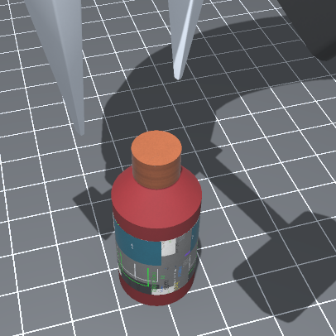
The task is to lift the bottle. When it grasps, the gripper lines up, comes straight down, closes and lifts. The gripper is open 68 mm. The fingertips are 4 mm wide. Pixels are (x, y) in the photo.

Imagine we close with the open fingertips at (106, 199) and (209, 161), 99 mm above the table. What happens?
It's held firmly, and lifts cleanly.
